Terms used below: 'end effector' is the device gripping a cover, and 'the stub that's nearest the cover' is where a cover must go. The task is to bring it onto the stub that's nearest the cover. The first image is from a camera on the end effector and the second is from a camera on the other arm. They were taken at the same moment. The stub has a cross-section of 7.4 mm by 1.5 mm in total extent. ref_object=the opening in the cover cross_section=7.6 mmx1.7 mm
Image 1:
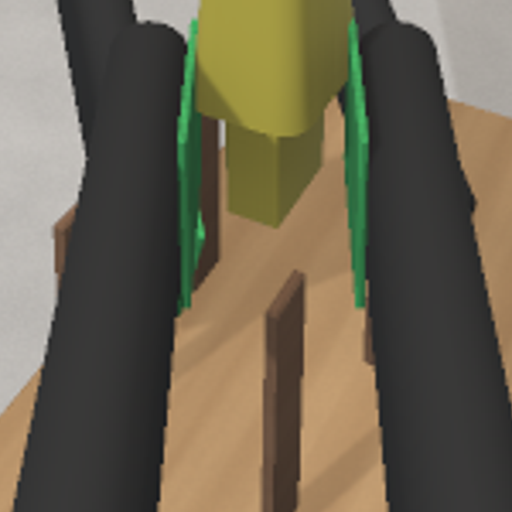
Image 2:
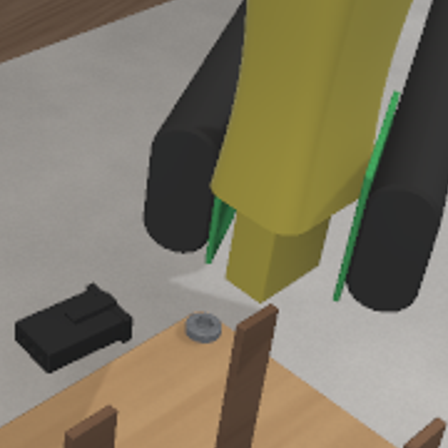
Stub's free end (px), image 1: x=286, y=290
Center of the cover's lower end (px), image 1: x=276, y=188
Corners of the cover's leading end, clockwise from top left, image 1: x=274, y=149, x=324, y=165, x=277, y=231, x=225, y=213
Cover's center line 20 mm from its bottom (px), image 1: x=276, y=33
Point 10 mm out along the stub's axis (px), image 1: x=287, y=219
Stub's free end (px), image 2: x=258, y=314
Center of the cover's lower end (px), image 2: x=272, y=272
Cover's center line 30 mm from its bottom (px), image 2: x=314, y=75
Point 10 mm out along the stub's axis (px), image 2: x=268, y=258
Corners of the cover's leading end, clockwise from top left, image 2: x=223, y=279, x=283, y=242, x=320, y=266, x=260, y=305
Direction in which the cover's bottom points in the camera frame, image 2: [-0.10, 0.78, 0.62]
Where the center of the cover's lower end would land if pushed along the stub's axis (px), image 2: x=260, y=334
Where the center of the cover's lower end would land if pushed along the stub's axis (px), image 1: x=274, y=265
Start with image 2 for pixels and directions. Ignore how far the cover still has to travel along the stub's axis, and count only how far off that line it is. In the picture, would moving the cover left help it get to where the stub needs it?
Yes
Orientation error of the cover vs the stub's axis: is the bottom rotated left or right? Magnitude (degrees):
Left, 0.8 degrees
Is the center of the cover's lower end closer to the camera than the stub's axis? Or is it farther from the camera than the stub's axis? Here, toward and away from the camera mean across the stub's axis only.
Closer
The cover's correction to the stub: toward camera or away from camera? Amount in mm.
Away from camera, 4.0 mm.
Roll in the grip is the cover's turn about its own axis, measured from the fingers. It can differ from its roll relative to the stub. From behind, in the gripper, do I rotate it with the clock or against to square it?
against
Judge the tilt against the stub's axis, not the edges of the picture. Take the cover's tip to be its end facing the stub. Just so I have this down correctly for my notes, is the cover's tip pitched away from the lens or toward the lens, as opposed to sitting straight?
Away
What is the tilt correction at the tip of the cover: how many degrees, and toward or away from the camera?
2.0° toward the camera
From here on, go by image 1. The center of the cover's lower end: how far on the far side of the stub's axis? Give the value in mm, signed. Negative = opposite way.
+3.8
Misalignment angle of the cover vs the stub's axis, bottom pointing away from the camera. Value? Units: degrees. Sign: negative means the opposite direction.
-1.8
